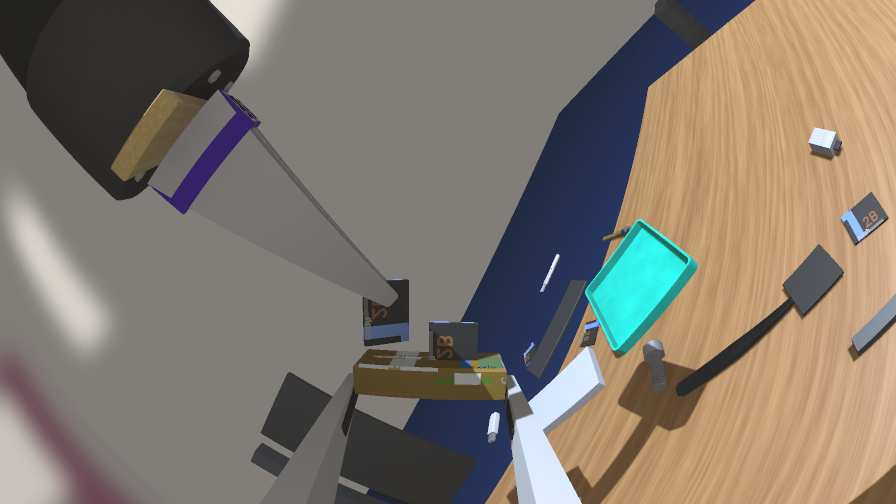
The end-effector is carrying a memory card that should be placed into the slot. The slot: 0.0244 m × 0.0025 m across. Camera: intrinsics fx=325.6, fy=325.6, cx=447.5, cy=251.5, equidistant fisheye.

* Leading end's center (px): (387, 343)
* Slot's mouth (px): (396, 357)
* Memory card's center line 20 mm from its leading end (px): (386, 304)
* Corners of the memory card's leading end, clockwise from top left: (363, 345), (407, 339), (409, 340), (365, 346)
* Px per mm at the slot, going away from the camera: 0.6
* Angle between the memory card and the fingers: 55.3°
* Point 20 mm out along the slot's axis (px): (395, 319)
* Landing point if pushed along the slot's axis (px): (387, 356)

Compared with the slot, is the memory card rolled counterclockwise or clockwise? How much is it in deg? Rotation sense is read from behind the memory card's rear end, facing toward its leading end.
36.1° counterclockwise

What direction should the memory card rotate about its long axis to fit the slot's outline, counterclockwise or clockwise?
Clockwise

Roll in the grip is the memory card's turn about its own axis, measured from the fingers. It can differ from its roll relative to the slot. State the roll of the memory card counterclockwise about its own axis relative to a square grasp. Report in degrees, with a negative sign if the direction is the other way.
2.8

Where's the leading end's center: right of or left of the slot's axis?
Left

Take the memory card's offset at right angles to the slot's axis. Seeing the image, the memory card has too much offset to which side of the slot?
The left

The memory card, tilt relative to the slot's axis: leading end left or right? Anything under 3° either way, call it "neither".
neither
